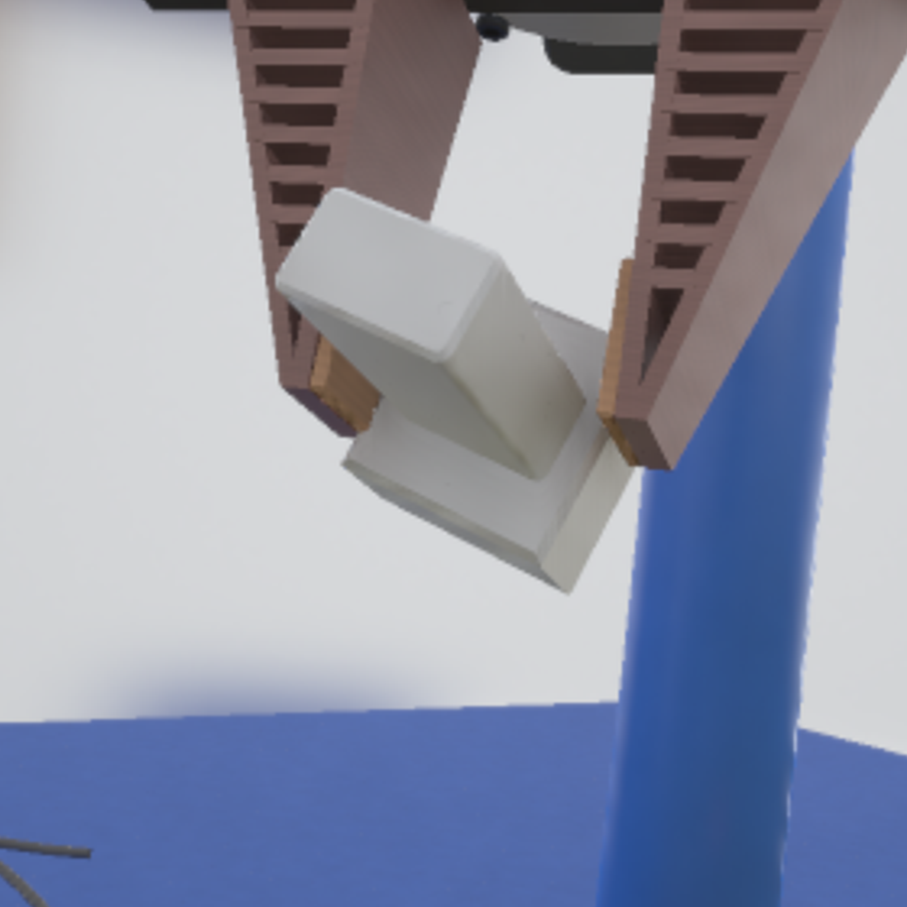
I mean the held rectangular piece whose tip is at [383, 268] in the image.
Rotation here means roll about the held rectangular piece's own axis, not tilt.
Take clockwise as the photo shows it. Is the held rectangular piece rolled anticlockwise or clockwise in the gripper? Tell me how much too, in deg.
19° clockwise
